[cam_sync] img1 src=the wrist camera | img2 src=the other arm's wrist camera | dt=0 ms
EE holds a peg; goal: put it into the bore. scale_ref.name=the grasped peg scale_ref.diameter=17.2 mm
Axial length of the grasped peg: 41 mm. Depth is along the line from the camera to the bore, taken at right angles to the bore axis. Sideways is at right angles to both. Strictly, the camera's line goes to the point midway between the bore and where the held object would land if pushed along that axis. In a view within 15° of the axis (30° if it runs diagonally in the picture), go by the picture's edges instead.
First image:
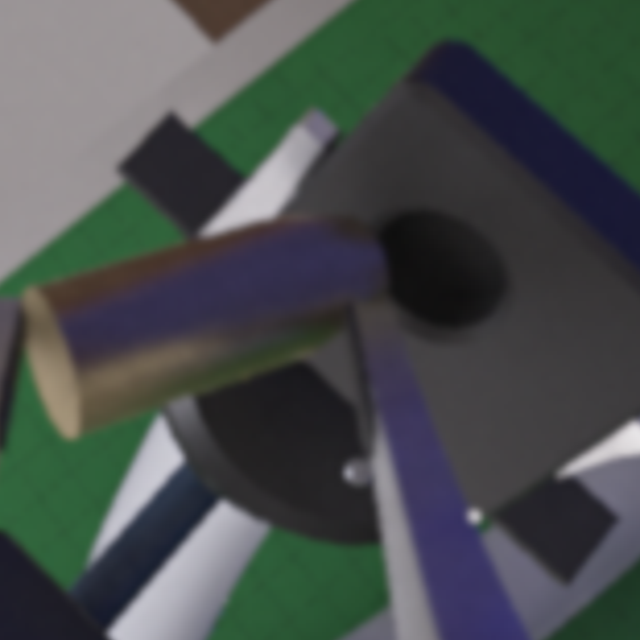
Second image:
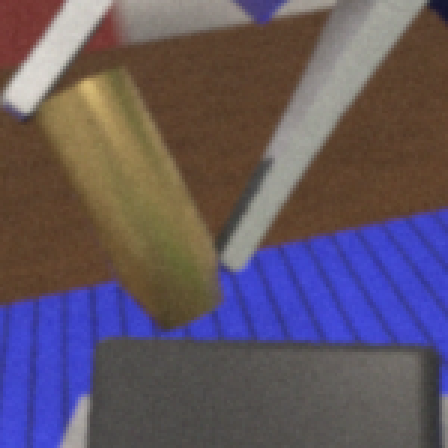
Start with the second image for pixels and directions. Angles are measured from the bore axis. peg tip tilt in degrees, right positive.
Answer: 29

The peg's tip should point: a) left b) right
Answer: a

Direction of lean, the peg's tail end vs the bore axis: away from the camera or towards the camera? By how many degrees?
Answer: Towards, 19°

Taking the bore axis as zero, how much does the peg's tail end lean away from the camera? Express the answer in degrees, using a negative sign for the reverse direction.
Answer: -19

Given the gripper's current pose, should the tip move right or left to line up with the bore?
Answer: Right

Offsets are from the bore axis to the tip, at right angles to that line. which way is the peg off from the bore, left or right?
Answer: left

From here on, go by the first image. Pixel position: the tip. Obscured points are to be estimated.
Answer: (360, 261)

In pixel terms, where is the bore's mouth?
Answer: (433, 276)

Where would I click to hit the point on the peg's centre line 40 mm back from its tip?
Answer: (60, 358)

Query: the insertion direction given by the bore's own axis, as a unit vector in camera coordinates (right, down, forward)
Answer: [0.50, -0.37, 0.78]

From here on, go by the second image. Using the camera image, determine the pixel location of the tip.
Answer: (193, 315)

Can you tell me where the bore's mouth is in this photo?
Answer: (242, 356)

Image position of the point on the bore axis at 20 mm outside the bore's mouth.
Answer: (246, 238)

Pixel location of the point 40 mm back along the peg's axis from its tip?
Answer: (81, 98)

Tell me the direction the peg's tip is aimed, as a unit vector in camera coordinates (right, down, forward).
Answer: [0.45, 0.89, 0.10]

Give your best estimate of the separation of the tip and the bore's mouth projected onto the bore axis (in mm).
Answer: 6.4 mm

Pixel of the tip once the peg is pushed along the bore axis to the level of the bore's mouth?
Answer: (191, 354)

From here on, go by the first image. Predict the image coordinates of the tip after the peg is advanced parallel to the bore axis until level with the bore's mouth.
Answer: (378, 236)

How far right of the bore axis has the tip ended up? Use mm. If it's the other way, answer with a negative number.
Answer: -8.4

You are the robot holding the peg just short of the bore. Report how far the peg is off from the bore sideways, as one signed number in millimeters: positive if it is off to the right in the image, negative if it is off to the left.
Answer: -8.4 mm
